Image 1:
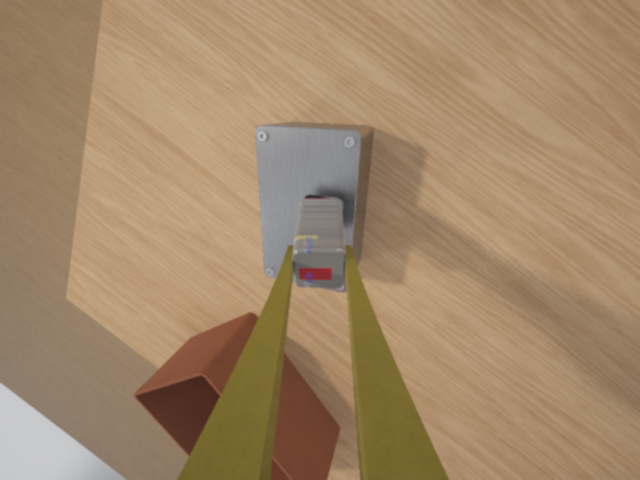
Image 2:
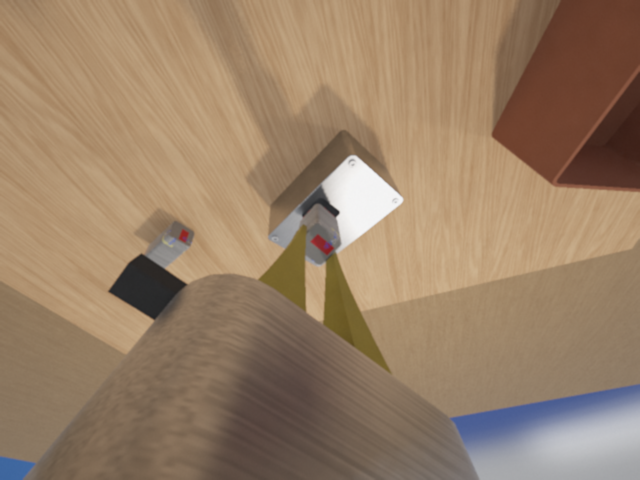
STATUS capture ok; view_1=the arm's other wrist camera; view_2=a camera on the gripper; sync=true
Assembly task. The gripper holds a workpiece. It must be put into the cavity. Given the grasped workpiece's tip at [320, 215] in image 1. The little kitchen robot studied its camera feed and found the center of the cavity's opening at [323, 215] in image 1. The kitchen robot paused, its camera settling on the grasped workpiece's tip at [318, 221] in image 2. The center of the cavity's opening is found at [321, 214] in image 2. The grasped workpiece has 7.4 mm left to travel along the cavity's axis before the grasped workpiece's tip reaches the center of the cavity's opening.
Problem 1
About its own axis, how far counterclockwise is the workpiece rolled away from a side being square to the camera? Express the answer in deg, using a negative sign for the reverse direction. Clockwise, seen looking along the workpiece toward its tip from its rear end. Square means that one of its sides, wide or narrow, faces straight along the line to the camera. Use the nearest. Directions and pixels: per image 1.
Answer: 1

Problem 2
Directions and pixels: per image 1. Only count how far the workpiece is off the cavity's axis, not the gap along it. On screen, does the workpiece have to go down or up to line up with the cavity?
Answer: Down

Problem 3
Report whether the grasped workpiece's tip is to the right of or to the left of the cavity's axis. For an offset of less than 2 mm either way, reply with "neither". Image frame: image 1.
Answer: neither

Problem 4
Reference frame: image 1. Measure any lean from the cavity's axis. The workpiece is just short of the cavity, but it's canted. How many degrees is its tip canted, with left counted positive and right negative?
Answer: +17°

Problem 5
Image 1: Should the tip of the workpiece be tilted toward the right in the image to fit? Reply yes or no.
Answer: yes

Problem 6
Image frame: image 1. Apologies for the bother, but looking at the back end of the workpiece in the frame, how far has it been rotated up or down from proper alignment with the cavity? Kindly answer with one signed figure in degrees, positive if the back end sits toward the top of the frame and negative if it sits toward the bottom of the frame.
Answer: -12°

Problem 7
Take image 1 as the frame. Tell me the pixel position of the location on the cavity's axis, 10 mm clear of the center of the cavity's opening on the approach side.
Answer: [317, 221]

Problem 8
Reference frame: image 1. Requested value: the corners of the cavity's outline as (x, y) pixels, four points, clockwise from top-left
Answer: [304, 193], [344, 198], [341, 237], [303, 231]

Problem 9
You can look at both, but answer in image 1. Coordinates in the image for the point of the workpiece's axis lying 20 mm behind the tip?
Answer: [320, 236]

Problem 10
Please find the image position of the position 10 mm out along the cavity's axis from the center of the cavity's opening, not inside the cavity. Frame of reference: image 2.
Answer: [322, 222]

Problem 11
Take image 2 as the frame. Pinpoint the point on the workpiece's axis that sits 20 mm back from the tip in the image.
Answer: [318, 231]

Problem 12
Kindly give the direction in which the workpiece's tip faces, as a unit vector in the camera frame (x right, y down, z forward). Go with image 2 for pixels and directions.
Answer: [0.00, -0.38, 0.92]

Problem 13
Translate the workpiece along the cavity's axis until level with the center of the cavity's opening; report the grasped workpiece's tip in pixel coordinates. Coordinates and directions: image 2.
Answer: [318, 215]

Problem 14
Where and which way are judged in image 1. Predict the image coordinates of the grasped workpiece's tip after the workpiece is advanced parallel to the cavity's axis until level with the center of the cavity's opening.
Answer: [324, 211]

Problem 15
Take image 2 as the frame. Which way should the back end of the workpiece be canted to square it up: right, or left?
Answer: It should be canted right.

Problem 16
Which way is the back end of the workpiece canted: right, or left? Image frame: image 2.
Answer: It's canted left.
